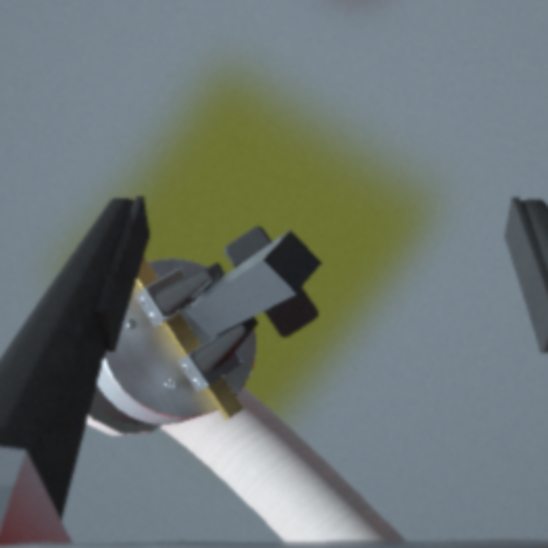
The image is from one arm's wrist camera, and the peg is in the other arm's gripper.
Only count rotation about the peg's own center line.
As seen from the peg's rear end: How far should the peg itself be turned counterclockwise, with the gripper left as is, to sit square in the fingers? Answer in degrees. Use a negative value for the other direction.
13

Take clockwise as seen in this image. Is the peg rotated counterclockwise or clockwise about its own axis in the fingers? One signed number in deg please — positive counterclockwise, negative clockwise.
13
